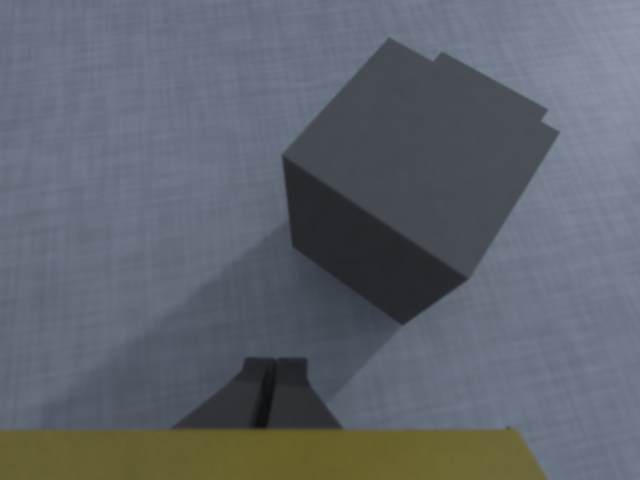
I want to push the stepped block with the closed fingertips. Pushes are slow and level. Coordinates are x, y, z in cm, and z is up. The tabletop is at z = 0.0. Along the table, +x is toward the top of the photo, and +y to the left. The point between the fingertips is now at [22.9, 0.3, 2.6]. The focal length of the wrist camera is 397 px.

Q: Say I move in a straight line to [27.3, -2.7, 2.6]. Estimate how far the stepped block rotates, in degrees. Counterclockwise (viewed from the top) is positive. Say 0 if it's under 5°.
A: 0
